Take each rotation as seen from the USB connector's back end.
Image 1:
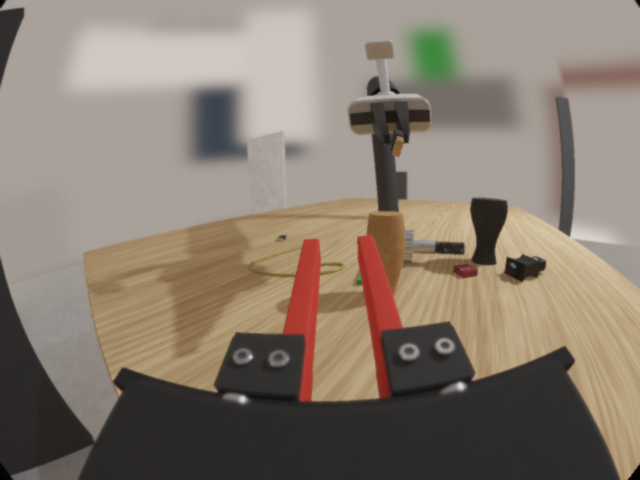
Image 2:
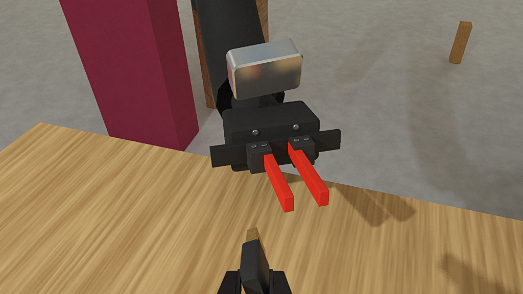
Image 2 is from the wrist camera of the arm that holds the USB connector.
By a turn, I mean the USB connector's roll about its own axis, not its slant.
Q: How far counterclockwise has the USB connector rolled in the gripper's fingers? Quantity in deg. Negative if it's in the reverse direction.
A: 19
